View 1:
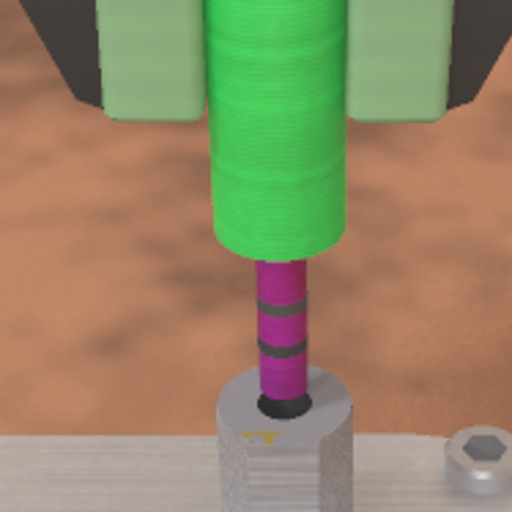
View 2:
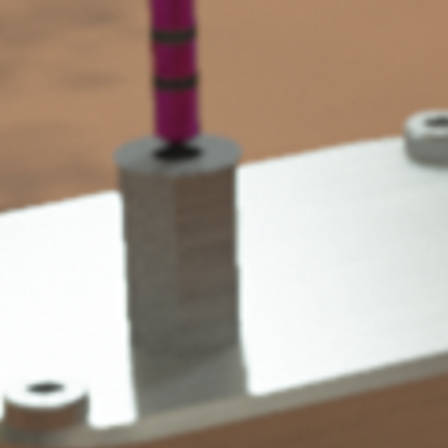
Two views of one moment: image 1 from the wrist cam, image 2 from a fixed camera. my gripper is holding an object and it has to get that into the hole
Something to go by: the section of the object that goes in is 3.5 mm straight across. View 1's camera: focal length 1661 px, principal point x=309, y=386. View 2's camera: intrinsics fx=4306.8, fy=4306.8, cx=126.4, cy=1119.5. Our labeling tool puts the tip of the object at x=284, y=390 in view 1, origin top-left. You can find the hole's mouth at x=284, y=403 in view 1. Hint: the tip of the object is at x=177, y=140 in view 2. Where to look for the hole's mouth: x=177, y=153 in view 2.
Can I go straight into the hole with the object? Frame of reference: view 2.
Yes. It's lined up and straight, so push it straight in.
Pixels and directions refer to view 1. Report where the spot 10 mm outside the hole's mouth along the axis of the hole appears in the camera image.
x=281, y=288
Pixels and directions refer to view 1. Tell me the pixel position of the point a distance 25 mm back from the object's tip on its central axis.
x=275, y=75
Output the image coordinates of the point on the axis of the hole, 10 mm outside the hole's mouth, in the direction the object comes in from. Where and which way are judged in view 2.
x=172, y=20
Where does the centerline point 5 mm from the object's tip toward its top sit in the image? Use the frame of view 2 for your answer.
x=174, y=73
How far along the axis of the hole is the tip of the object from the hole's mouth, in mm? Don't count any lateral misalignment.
1.1 mm
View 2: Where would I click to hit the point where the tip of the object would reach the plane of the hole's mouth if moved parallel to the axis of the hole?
x=178, y=154
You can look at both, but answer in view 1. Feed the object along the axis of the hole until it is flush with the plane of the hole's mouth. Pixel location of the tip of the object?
x=284, y=402
